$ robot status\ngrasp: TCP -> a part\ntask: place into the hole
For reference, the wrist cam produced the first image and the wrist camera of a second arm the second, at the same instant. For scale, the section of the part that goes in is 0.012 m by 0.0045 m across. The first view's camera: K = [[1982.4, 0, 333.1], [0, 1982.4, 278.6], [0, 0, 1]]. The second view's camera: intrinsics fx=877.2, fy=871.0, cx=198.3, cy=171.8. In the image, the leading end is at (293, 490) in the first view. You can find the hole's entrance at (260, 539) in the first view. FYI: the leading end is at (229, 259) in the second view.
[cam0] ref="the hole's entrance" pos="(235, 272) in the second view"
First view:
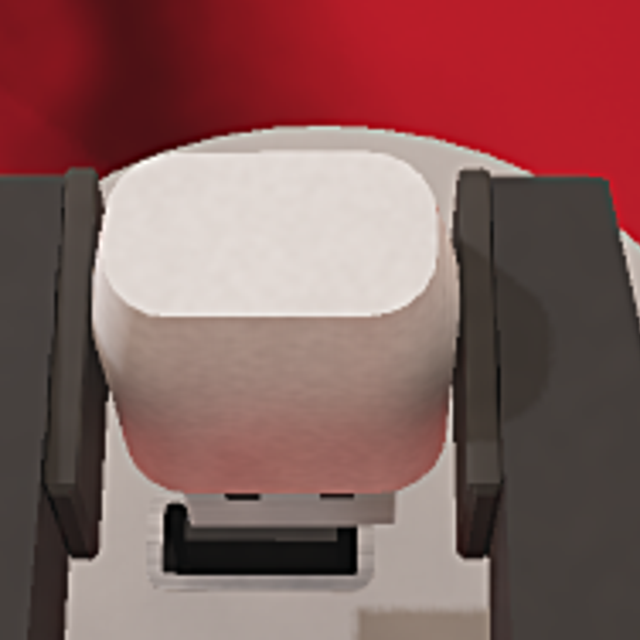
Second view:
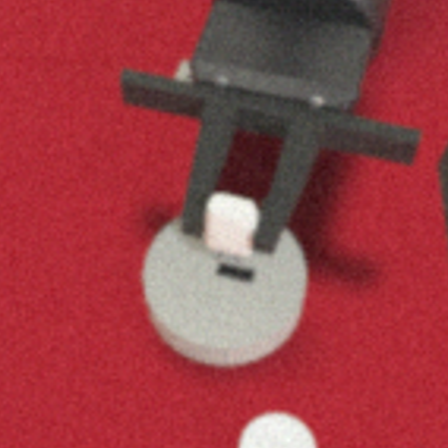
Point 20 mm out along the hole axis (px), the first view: (247, 413)
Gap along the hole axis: 9 mm
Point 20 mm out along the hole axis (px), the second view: (236, 244)
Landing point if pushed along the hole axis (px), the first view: (296, 539)
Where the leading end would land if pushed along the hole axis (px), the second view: (229, 270)
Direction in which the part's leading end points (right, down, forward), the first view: [0.01, 0.44, 0.90]
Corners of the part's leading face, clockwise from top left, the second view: (215, 249), (248, 258), (244, 268), (211, 260)
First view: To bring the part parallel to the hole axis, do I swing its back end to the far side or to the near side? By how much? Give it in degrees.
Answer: Far side, 1°
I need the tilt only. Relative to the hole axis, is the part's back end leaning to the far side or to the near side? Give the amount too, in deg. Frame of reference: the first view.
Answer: Near side, 1°
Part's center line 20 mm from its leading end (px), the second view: (230, 229)
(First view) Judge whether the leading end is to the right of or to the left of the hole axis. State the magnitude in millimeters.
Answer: Right, 2 mm
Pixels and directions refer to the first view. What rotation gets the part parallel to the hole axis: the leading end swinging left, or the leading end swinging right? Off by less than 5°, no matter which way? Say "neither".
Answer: neither
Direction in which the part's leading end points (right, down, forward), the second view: [0.01, 0.58, 0.81]
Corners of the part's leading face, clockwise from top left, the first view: (192, 454), (395, 453), (396, 526), (189, 527)
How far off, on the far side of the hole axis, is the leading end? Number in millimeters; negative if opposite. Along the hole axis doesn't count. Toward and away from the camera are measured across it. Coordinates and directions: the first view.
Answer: 0
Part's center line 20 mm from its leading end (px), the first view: (280, 353)
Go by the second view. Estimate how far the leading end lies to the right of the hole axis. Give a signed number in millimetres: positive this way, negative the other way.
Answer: -2
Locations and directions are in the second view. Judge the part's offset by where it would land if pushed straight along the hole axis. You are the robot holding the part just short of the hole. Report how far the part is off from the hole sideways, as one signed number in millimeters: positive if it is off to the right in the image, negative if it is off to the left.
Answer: -2 mm
